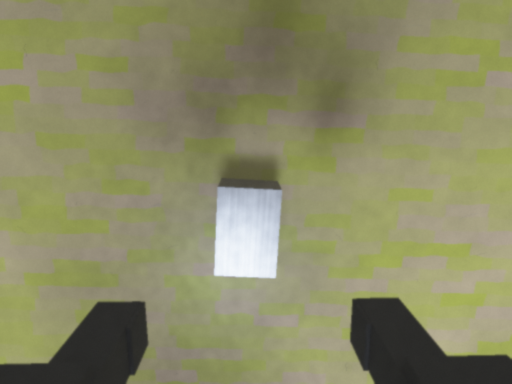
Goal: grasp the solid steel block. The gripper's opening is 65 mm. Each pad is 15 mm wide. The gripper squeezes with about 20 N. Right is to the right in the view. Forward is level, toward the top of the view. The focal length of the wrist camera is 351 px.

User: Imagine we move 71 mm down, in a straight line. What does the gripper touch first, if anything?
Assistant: Nothing

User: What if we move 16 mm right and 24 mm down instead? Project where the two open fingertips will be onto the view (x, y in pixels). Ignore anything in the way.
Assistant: [206, 286] and [373, 284]

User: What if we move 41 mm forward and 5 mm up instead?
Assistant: [132, 200] and [363, 198]

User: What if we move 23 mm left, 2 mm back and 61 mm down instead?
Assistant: [134, 255] and [267, 254]
